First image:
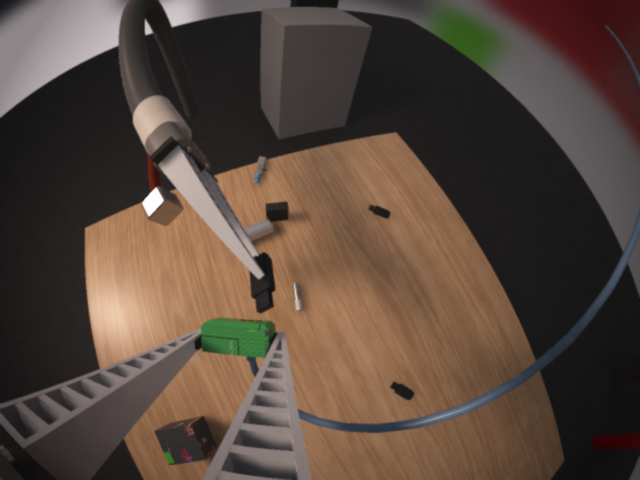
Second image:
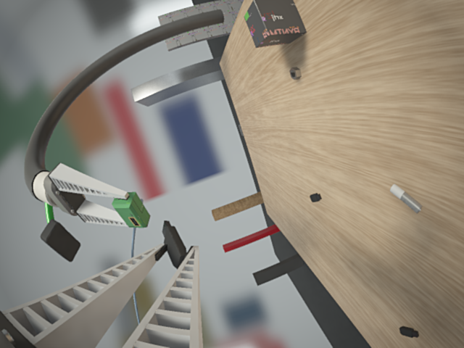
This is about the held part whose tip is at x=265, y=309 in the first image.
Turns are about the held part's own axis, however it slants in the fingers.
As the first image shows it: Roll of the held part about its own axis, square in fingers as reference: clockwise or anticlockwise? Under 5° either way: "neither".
anticlockwise

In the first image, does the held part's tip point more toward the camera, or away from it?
toward

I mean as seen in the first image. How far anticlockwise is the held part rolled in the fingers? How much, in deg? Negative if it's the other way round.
22
